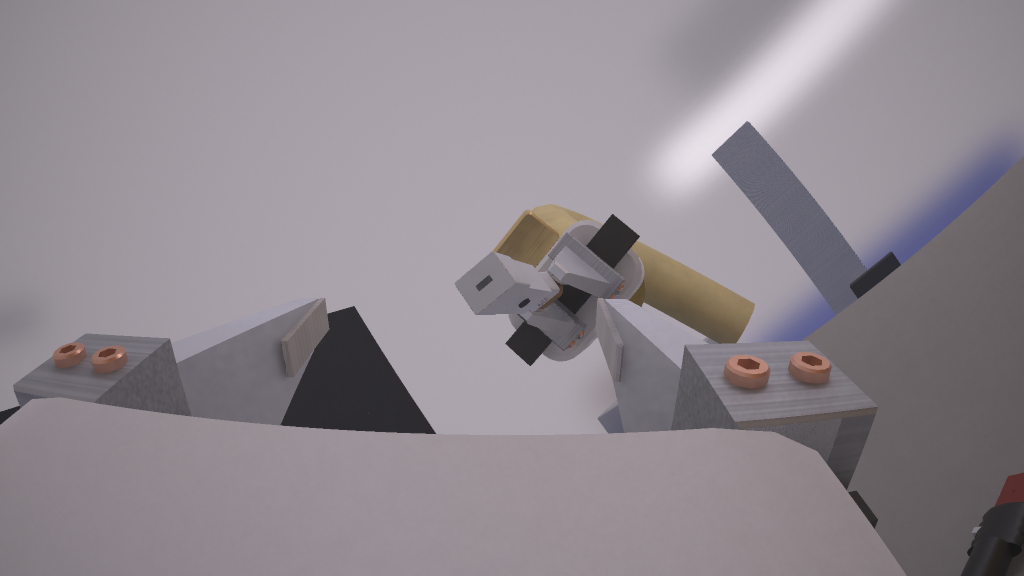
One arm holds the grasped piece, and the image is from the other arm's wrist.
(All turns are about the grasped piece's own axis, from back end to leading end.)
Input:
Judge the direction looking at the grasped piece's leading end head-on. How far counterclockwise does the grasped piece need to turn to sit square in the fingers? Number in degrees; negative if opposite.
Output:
+12

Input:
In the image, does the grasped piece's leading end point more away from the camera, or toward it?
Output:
toward

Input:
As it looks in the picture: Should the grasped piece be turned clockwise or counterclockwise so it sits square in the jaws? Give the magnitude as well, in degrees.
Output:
counterclockwise, 12°

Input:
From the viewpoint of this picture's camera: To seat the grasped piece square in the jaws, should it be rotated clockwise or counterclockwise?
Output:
counterclockwise
